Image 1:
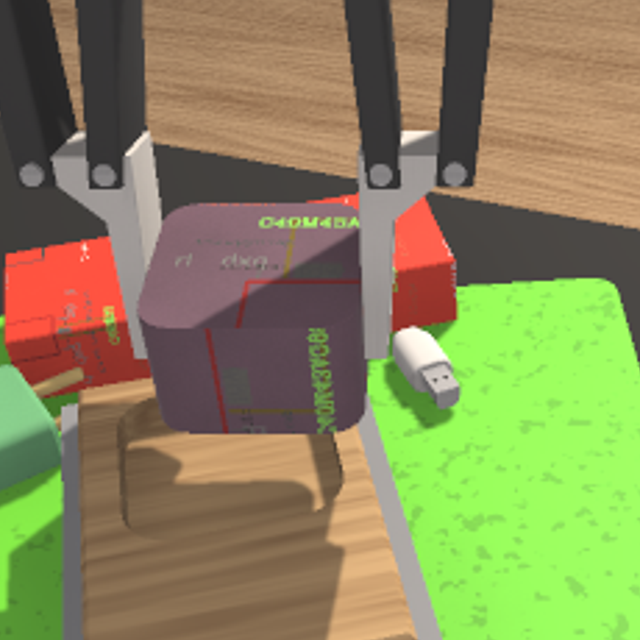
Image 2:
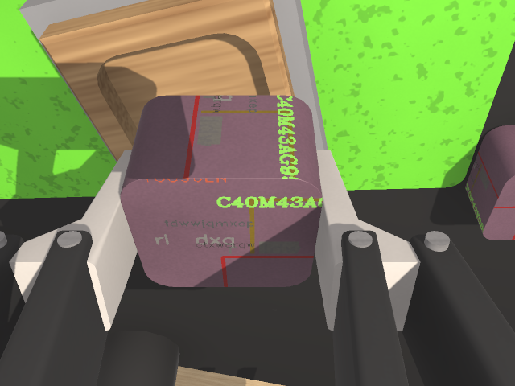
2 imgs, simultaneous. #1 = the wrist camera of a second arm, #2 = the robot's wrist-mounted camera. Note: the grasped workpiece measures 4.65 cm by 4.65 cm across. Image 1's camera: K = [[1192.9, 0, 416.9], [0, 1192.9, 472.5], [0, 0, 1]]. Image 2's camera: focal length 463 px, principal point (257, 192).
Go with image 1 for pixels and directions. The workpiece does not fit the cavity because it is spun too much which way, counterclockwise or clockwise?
clockwise
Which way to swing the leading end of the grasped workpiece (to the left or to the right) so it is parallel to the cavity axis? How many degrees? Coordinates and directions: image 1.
1 degree right
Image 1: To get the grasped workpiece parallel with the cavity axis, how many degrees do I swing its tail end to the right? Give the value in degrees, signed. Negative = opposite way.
-1
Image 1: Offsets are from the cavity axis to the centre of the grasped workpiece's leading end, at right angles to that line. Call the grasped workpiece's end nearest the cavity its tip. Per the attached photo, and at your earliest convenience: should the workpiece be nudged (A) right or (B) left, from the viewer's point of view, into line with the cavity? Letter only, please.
B
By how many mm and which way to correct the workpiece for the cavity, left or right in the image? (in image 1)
14 mm left
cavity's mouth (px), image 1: (227, 451)
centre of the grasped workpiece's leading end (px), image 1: (270, 366)
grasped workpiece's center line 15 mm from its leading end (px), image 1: (263, 315)
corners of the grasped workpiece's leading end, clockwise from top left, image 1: (188, 305), (373, 306), (363, 434), (154, 433)
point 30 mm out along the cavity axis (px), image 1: (206, 356)
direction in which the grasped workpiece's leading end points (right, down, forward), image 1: [0.02, 0.70, 0.71]
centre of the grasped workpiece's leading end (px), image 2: (229, 159)
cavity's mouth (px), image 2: (194, 115)
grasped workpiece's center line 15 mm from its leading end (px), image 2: (227, 197)
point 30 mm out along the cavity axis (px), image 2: (181, 178)
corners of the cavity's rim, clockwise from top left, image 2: (83, 62), (251, 25), (287, 159), (153, 181)
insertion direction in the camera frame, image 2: [0.03, -0.73, 0.68]
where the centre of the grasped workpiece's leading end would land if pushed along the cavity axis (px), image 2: (234, 109)
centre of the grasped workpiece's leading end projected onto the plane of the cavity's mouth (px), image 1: (283, 442)
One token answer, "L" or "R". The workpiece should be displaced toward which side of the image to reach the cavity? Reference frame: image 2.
L
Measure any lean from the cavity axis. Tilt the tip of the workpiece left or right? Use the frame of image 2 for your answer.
Right
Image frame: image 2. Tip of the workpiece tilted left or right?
Left
